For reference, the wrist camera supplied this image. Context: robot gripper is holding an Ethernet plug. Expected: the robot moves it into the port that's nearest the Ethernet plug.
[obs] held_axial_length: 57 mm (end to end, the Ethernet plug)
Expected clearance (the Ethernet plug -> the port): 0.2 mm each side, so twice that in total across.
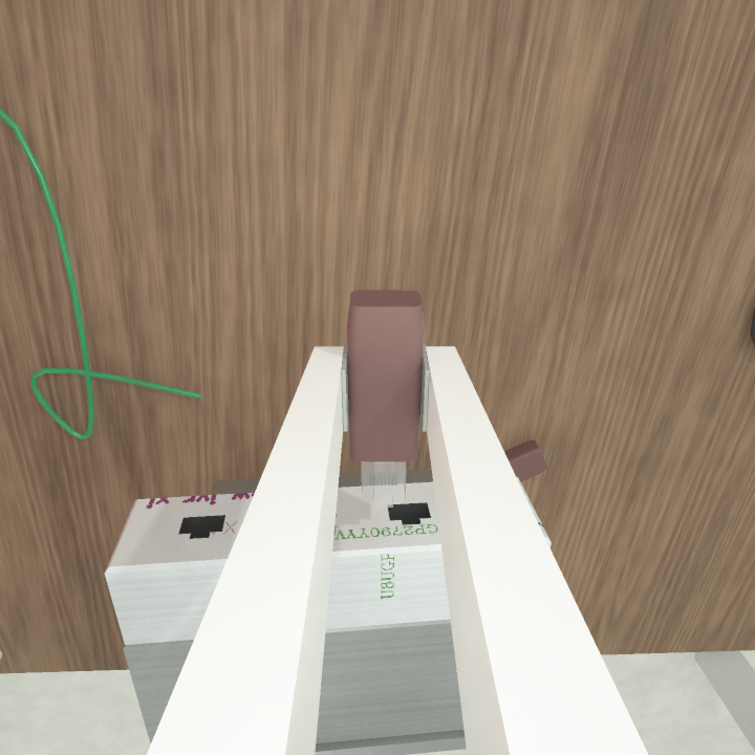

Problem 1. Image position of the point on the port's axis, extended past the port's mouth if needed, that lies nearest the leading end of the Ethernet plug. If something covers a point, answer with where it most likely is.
(409, 479)
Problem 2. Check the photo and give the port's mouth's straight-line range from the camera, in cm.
17.6 cm
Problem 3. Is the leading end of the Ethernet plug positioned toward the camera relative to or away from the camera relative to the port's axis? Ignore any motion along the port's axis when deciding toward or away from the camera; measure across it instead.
toward
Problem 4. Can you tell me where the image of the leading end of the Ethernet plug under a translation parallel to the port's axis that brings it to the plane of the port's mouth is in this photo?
(383, 527)
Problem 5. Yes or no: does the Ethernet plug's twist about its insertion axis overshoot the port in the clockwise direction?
Yes
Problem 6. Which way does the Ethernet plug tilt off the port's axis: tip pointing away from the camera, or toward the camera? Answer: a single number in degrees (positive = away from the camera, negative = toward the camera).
+1
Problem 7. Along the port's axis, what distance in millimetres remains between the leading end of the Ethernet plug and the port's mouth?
11.5 mm
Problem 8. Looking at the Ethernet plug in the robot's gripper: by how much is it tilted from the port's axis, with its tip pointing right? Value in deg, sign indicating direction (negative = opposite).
0
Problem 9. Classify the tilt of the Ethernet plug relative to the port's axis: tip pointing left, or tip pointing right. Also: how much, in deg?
0°
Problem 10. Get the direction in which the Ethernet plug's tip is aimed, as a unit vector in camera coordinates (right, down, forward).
[0.00, 0.88, 0.47]
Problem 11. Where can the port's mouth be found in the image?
(408, 511)
